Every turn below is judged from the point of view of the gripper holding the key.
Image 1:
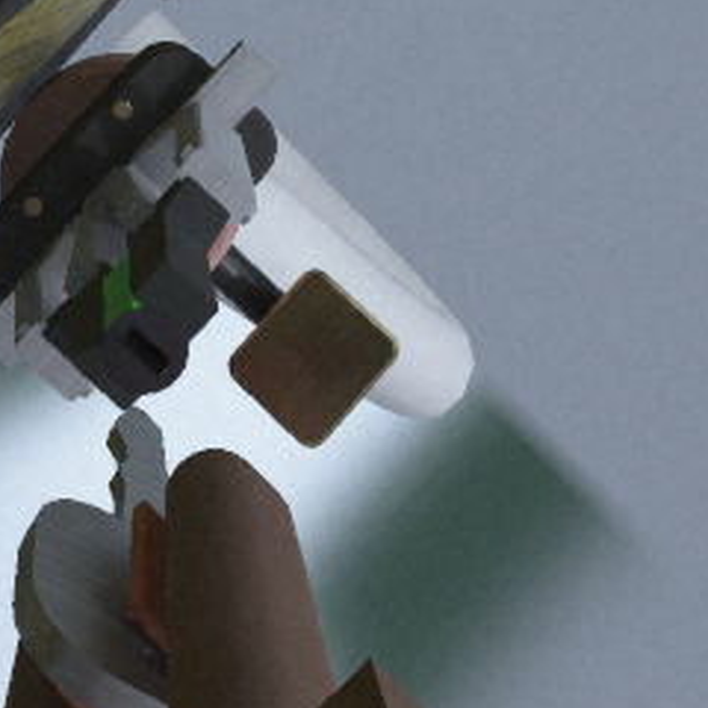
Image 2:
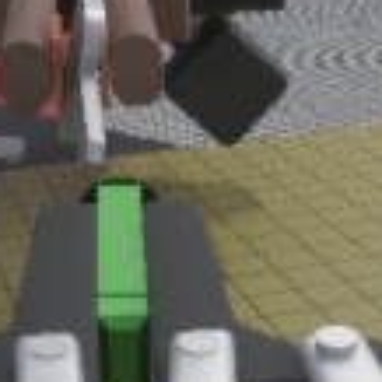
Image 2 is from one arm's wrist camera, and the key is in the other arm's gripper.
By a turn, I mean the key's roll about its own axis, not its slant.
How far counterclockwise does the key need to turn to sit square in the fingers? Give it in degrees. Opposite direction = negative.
-14
